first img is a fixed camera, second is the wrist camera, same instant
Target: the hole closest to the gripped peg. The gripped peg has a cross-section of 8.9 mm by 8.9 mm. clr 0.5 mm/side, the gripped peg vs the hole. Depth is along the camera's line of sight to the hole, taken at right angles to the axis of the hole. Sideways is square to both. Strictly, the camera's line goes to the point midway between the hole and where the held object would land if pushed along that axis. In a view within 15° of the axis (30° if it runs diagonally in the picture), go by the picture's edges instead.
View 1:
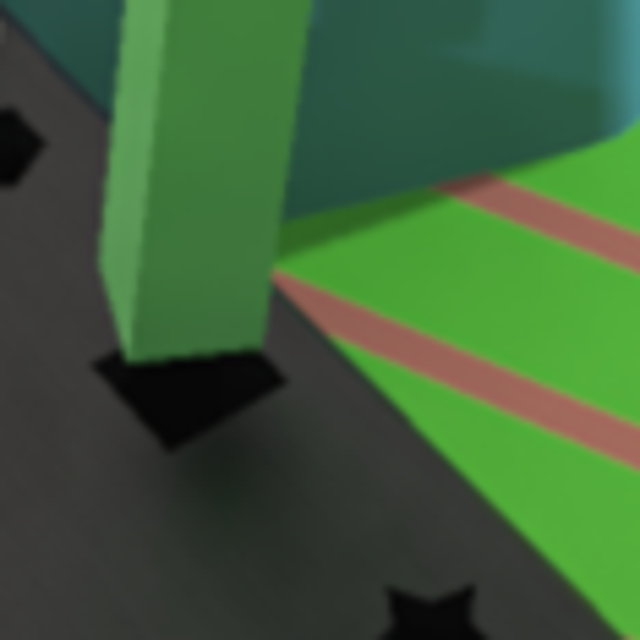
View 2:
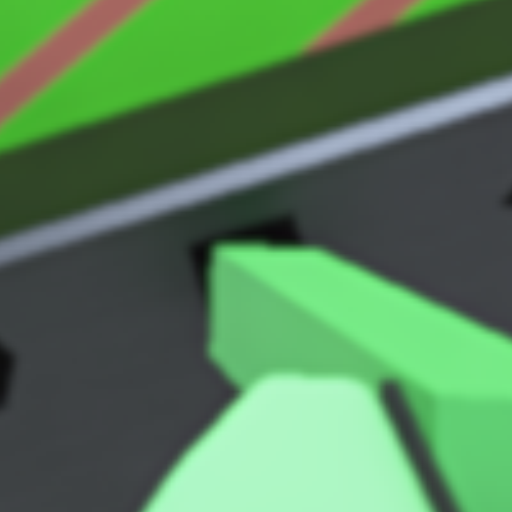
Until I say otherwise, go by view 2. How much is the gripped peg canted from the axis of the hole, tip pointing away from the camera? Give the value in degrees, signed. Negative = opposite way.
9
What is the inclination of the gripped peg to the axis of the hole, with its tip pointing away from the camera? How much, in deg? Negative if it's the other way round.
9
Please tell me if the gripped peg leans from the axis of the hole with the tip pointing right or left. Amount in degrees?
left, 5 deg
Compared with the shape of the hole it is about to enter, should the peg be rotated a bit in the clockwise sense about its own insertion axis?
No
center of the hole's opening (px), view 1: (189, 373)
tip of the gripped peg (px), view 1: (179, 303)
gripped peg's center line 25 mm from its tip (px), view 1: (214, 18)
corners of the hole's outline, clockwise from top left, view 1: (88, 364), (208, 295), (291, 382), (169, 454)
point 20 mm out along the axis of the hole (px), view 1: (161, 162)
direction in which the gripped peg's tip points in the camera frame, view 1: [-0.10, 0.80, 0.59]
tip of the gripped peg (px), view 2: (265, 303)
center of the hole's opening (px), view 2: (256, 281)
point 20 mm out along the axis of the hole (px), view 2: (284, 350)
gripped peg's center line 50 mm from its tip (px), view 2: (378, 387)
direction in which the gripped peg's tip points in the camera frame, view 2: [0.01, 0.12, 0.99]
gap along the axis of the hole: 7 mm
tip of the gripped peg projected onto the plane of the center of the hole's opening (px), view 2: (256, 281)
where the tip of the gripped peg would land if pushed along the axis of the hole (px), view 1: (189, 373)
